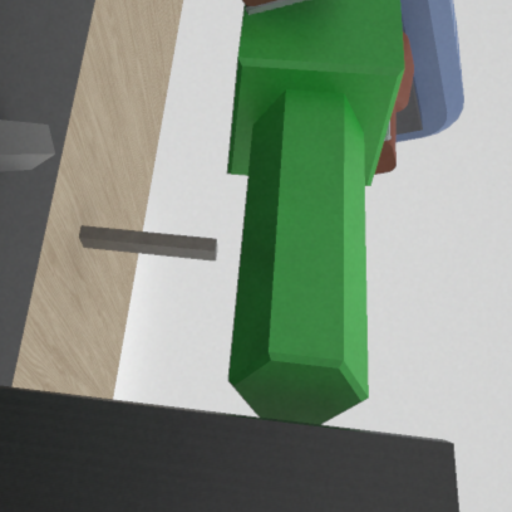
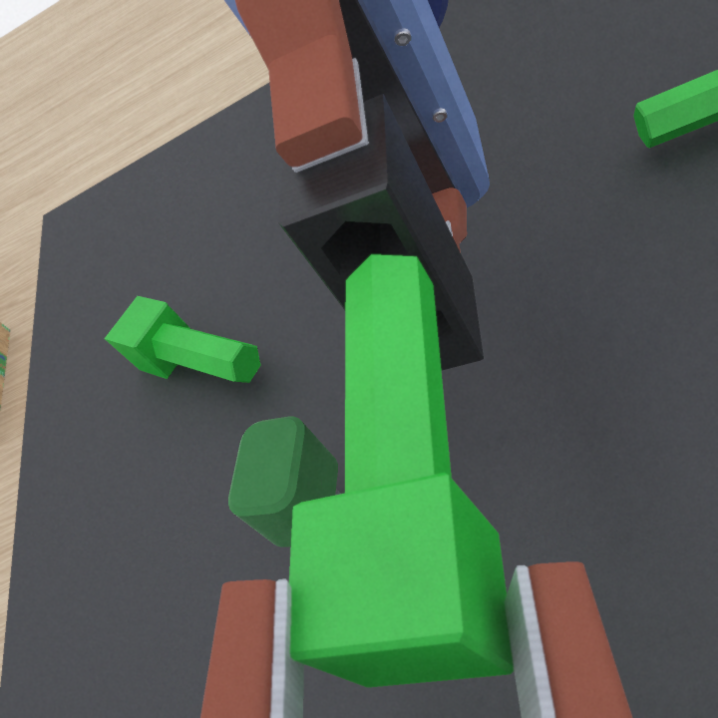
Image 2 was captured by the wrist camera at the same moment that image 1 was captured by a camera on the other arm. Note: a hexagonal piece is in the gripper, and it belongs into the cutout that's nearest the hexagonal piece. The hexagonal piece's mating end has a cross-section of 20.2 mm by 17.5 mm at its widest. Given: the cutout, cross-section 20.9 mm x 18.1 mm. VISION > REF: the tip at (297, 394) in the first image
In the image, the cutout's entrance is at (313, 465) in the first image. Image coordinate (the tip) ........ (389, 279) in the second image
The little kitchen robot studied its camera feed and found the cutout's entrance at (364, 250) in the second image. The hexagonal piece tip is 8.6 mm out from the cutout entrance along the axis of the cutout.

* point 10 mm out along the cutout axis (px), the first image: (314, 405)
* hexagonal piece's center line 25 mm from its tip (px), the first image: (302, 262)
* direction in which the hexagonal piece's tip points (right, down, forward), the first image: [-0.18, 0.79, -0.59]
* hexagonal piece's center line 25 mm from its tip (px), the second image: (393, 368)
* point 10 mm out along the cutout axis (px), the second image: (365, 282)
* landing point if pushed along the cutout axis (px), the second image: (388, 252)
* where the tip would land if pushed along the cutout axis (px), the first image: (294, 447)
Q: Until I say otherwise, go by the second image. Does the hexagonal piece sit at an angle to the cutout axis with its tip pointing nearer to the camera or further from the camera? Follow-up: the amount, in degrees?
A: 0°
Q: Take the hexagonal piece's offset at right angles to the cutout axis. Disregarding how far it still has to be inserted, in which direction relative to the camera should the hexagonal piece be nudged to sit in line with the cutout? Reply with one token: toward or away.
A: toward
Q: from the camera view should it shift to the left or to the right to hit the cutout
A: to the left
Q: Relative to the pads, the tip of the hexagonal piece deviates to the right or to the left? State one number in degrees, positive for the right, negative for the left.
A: +2
